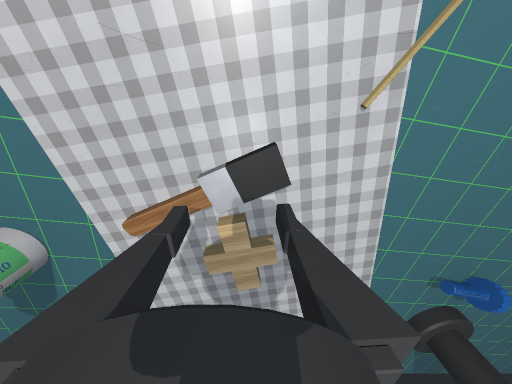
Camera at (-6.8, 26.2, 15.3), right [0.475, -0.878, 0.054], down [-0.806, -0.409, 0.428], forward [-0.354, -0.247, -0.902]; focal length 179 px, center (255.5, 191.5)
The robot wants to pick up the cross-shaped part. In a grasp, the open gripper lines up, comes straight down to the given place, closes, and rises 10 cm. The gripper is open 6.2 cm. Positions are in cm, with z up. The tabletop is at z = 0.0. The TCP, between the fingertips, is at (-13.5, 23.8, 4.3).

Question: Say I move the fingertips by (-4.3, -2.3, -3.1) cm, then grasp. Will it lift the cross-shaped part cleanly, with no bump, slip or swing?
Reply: No

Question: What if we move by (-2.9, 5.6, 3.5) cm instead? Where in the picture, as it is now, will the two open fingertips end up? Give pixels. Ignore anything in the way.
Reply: (46, 254) and (169, 250)

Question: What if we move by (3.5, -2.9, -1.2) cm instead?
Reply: (247, 185) and (328, 184)

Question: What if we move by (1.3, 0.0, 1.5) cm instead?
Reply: (189, 212) and (289, 210)

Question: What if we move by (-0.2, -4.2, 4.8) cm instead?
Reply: (239, 297) and (351, 292)

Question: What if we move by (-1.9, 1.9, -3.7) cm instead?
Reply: (173, 201) and (241, 199)

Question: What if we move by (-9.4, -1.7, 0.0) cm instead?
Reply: (172, 299) and (239, 296)
